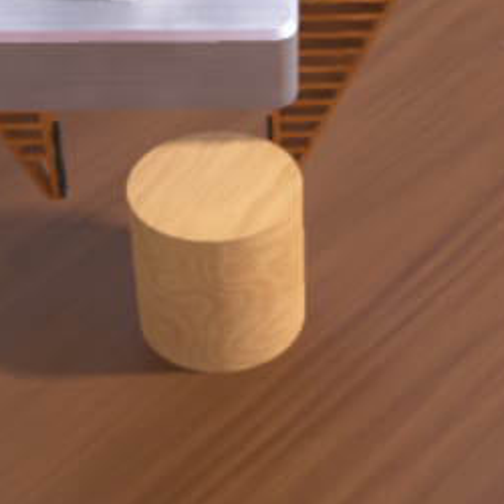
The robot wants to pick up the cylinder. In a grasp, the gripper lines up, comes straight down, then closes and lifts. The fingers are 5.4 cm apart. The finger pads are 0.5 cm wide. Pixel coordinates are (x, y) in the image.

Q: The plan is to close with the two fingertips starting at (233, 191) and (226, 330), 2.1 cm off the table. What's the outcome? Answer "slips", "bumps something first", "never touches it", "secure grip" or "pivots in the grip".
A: secure grip
